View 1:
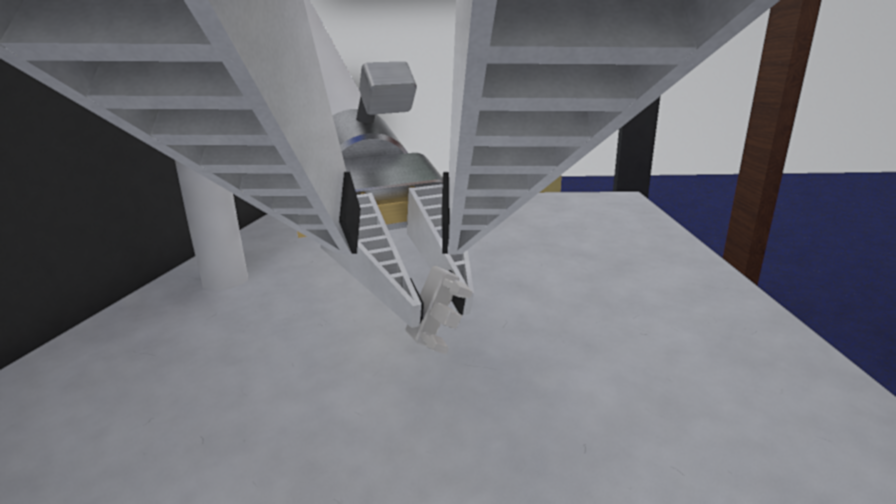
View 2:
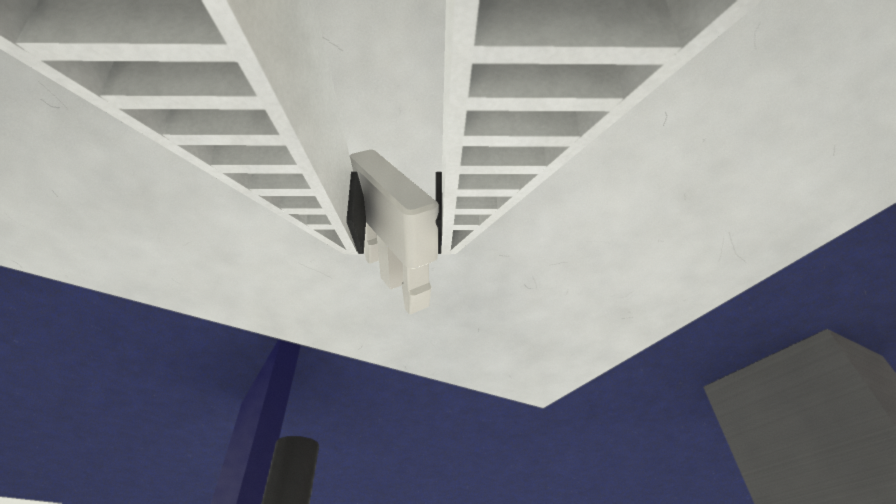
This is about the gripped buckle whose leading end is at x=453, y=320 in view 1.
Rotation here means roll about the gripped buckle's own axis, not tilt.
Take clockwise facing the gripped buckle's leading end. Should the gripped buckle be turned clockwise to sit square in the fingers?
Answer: no
